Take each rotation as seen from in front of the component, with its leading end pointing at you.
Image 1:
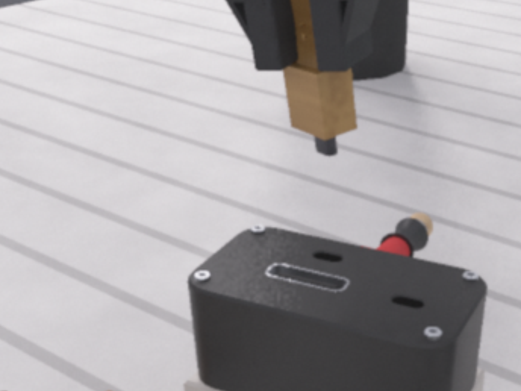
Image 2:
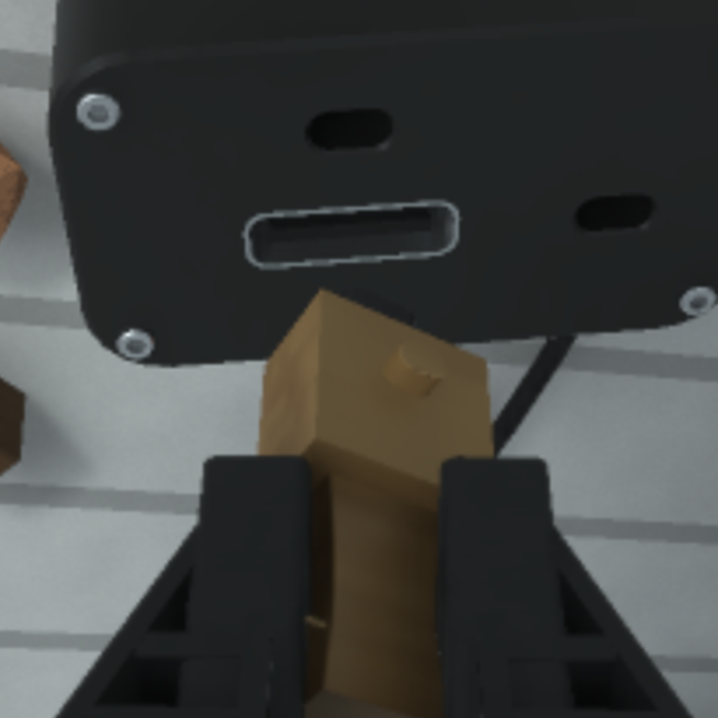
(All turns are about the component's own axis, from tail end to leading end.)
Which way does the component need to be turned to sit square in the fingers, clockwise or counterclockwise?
clockwise
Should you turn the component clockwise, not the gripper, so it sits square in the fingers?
yes
